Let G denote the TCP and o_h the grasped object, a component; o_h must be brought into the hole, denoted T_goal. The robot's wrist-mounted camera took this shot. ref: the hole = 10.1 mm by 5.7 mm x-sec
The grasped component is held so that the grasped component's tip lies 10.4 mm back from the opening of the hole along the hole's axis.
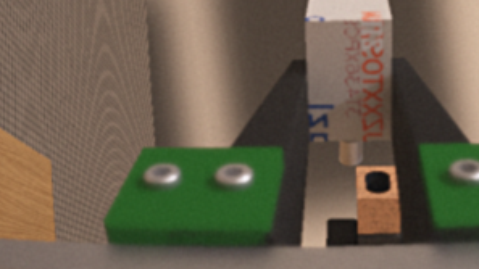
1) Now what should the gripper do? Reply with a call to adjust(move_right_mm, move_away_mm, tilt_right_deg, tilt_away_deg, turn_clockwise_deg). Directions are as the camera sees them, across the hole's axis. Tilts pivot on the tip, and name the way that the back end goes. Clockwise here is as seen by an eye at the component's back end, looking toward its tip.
adjust(5.7, 7.0, 0, 0, 0)
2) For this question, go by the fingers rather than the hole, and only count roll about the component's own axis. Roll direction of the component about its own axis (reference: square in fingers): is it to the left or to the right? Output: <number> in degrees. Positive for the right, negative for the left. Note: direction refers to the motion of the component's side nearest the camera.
0
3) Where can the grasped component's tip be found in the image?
[350, 155]
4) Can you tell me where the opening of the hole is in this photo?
[377, 181]
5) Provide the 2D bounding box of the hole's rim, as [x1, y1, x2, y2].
[364, 170, 391, 193]
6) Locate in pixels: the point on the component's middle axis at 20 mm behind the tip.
[349, 63]
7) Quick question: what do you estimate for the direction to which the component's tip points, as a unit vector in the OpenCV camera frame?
[0.01, 0.92, 0.38]
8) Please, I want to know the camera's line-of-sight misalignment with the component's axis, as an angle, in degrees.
62°
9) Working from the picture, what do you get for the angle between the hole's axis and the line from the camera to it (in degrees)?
59°
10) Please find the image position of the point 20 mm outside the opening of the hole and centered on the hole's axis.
[377, 98]
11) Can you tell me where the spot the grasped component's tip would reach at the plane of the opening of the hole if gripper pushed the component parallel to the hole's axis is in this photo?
[351, 198]
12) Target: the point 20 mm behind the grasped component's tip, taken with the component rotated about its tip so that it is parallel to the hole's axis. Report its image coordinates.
[349, 63]
